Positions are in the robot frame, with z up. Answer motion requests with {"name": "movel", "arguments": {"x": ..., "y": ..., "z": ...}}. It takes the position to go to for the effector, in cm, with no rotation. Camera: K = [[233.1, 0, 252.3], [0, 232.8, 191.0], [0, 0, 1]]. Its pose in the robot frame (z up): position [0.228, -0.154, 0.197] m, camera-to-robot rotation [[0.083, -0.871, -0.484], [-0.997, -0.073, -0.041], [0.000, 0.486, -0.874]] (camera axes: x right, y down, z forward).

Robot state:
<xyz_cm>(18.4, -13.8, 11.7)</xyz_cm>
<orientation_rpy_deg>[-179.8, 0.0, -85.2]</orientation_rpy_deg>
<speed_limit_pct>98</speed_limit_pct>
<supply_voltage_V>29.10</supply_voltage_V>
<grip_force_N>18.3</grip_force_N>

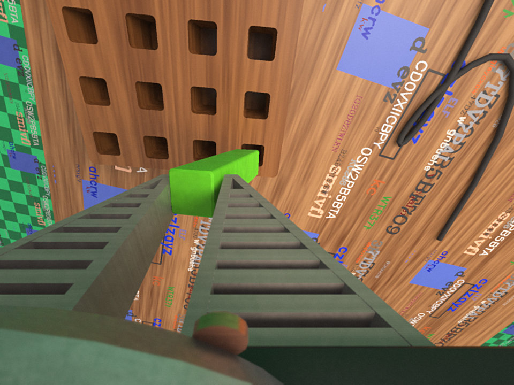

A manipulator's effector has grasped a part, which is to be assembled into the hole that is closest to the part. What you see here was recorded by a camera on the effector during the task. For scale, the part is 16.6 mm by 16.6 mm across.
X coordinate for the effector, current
18.4
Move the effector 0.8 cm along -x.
{"name": "movel", "arguments": {"x": 17.6, "y": -13.8, "z": 11.7}}
